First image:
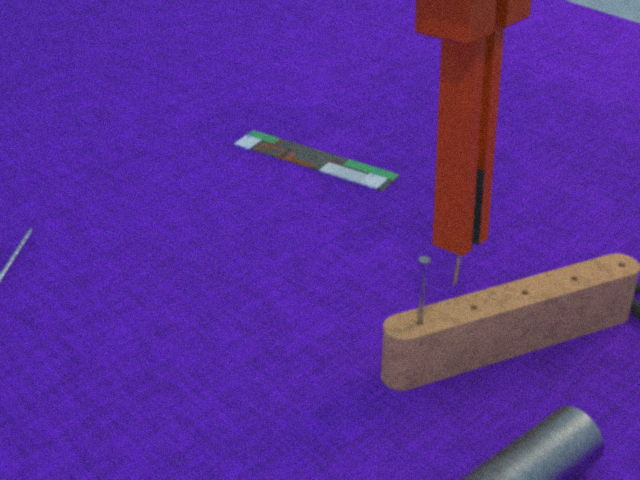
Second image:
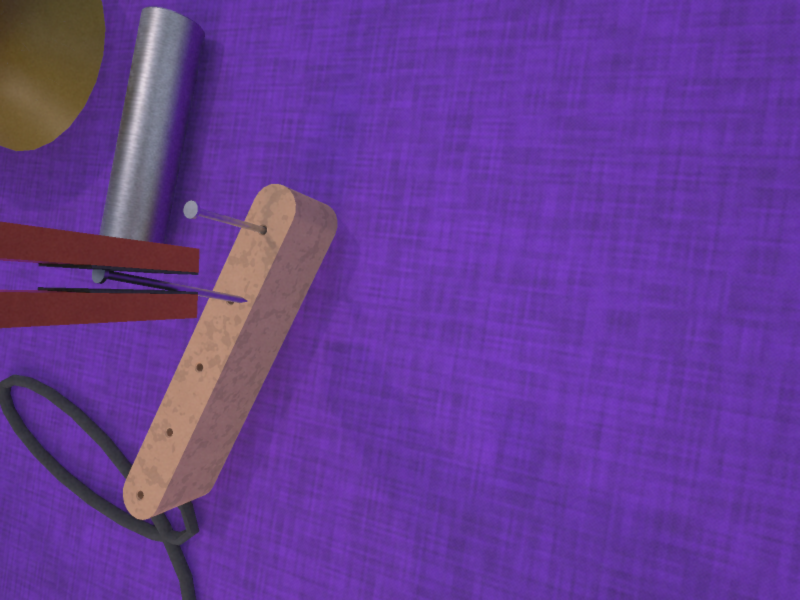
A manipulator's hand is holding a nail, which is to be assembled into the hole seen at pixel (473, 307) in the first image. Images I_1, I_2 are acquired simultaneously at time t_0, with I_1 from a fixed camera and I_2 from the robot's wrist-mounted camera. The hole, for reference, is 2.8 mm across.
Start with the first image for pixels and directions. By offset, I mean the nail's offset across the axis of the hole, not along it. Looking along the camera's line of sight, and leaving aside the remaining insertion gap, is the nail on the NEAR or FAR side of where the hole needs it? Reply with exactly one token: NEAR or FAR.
FAR
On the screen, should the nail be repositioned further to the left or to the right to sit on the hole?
It should be repositioned further to the right.
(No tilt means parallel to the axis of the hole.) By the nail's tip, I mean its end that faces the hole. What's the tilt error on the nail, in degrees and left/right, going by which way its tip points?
3° left
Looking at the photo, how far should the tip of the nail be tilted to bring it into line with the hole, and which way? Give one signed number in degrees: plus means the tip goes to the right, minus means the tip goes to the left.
3°
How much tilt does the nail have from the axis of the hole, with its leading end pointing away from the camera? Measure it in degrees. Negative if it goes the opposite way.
8
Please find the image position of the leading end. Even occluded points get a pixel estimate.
(453, 286)
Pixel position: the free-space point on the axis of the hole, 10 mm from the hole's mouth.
(475, 288)
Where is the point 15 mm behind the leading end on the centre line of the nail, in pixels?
(457, 261)
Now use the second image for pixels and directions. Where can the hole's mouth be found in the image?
(230, 300)
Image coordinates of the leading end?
(247, 301)
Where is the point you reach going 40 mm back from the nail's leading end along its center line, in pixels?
(132, 279)
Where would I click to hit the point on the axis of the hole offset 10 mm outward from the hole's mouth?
(209, 298)
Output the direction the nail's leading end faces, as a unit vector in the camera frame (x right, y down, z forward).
[0.46, 0.14, 0.88]
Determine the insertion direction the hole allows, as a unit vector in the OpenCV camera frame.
[0.36, 0.05, 0.93]
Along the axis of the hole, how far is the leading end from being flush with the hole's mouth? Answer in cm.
0.54 cm
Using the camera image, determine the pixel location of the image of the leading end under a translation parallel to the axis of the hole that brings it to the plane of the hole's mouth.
(258, 301)
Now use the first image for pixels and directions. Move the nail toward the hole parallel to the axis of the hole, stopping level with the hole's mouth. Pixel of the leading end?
(452, 296)
